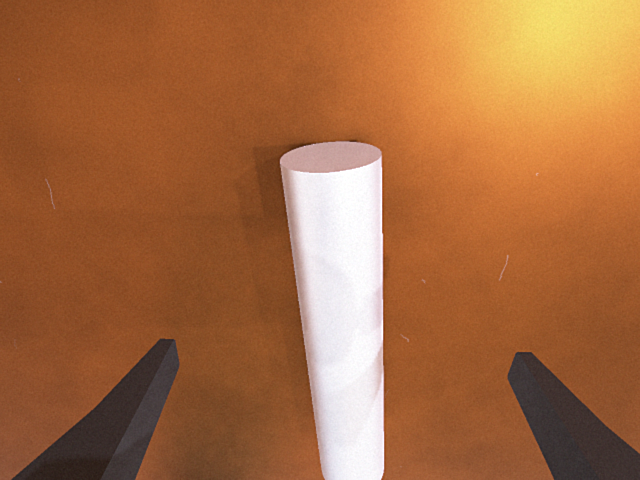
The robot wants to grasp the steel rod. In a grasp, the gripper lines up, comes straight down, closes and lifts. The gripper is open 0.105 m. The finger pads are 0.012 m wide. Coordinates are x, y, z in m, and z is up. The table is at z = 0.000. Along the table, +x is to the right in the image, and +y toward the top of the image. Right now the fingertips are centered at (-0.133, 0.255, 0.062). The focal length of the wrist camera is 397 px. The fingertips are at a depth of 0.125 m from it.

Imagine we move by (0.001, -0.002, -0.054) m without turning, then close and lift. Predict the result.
It swings in the fingers, since they grip too far from its center of mass.

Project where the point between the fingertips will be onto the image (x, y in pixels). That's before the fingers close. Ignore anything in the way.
(342, 269)

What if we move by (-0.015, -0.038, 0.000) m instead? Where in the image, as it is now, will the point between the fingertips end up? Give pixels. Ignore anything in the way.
(298, 434)

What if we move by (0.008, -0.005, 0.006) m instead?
(370, 385)

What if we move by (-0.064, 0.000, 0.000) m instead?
(143, 355)

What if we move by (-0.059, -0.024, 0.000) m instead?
(171, 407)

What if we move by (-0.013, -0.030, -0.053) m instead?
(310, 320)

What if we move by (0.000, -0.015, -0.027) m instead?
(340, 334)

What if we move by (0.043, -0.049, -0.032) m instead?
(435, 386)

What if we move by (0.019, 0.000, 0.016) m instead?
(415, 400)
